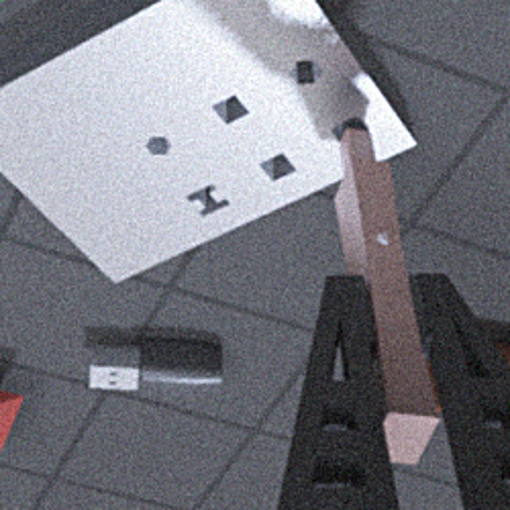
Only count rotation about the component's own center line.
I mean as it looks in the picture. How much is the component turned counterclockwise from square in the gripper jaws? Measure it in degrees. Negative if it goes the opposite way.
-12
